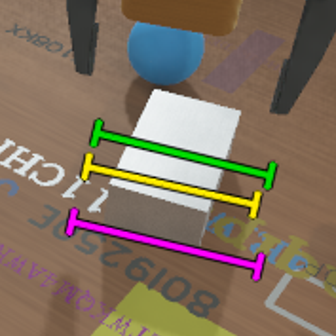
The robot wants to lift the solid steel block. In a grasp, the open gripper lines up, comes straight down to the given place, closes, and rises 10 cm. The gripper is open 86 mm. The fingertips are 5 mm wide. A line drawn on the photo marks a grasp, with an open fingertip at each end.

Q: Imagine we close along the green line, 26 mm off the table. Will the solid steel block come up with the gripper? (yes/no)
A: yes
